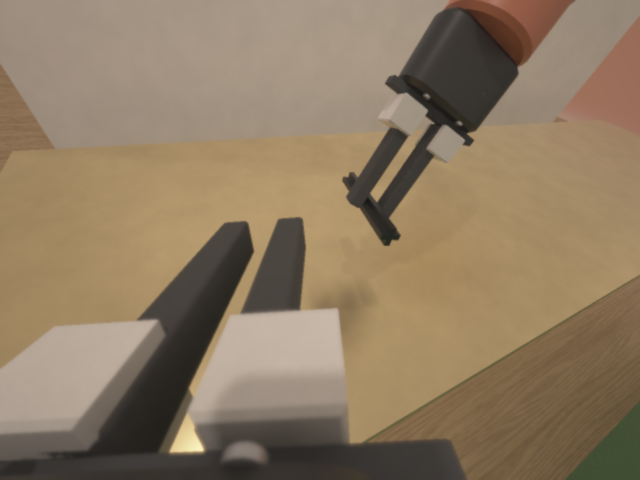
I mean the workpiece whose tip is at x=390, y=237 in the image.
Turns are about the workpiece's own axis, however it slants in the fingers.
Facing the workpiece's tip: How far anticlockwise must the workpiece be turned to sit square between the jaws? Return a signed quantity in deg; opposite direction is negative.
-21
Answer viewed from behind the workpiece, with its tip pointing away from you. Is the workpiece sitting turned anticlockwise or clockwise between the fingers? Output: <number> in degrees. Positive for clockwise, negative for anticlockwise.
21
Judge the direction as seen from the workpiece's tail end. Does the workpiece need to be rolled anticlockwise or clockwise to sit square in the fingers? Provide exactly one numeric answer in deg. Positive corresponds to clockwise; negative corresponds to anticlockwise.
-21
